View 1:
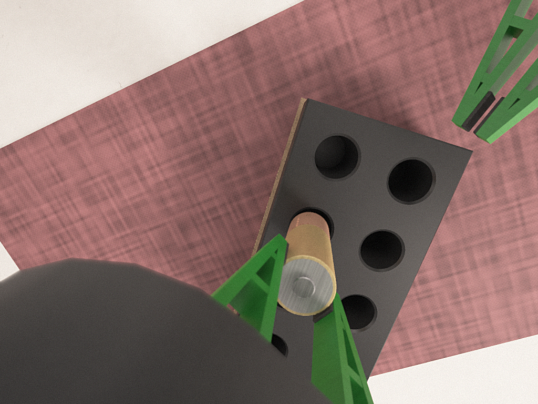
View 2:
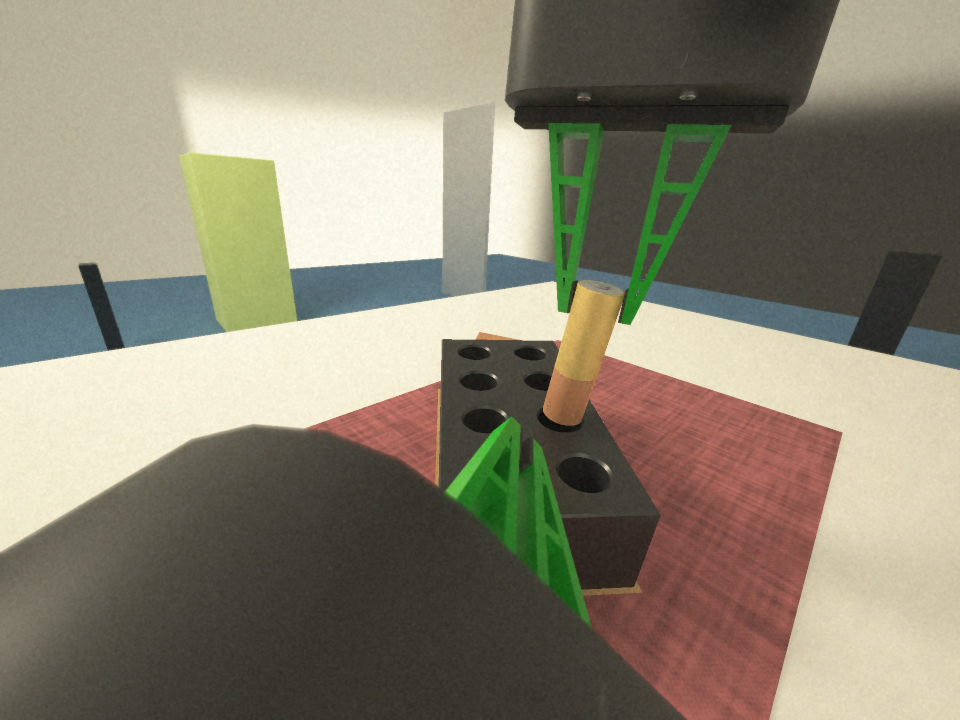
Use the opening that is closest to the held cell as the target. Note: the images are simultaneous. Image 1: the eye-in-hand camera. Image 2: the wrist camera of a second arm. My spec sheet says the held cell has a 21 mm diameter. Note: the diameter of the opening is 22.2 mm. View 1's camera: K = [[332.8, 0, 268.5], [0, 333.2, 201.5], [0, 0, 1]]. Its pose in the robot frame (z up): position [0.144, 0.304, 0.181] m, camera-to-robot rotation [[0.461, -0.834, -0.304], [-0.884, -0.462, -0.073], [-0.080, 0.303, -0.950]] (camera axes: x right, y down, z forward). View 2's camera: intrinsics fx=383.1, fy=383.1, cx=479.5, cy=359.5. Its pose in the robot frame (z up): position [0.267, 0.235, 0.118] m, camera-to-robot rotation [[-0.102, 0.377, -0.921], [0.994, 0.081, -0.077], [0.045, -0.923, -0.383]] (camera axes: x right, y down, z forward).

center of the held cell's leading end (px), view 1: (308, 231)
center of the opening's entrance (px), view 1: (311, 228)
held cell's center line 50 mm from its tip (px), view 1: (305, 264)
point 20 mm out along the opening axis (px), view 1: (313, 242)
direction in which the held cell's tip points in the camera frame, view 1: [0.14, -0.17, 0.98]
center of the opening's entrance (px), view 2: (560, 418)
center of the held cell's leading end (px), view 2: (562, 413)
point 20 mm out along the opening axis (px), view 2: (565, 385)
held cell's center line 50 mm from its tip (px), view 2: (588, 328)
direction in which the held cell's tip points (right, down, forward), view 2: [-0.15, 0.87, 0.47]
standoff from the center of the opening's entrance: 2.1 mm
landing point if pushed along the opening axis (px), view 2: (561, 417)
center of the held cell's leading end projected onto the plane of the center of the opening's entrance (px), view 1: (308, 230)
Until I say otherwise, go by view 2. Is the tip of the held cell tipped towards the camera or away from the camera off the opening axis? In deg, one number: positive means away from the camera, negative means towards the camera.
0
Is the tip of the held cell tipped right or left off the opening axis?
left
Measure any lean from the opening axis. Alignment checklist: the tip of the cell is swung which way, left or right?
left
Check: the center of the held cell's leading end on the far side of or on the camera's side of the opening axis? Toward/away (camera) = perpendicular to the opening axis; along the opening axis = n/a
far side
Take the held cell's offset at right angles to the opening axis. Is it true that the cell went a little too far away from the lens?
Yes
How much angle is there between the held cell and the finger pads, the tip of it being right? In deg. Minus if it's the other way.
-6
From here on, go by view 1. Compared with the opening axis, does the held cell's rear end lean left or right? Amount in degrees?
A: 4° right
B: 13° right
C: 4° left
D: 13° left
C
